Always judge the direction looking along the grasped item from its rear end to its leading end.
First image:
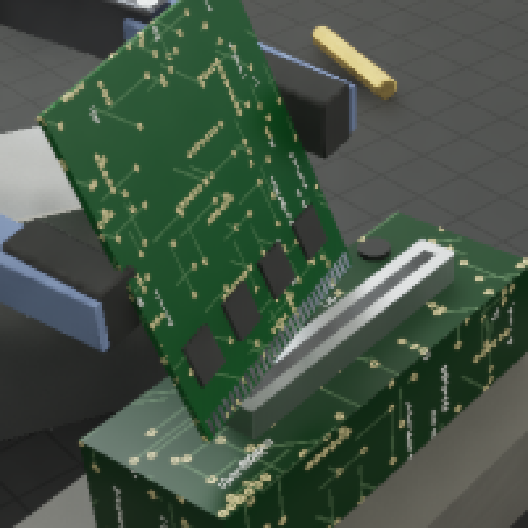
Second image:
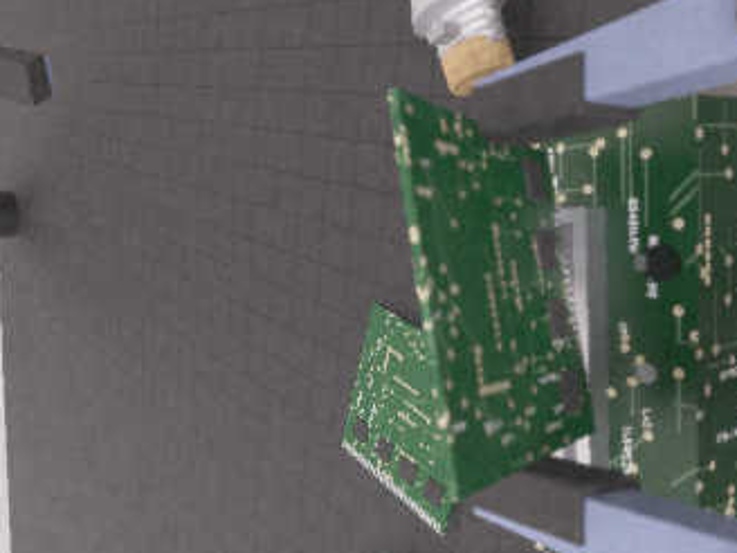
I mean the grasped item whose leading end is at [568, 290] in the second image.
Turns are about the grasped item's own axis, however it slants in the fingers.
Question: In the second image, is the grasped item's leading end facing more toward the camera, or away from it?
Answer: Away
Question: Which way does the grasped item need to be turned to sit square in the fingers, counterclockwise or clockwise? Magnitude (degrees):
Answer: 9° clockwise
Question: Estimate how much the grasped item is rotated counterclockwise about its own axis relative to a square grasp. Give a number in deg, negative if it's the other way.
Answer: 9
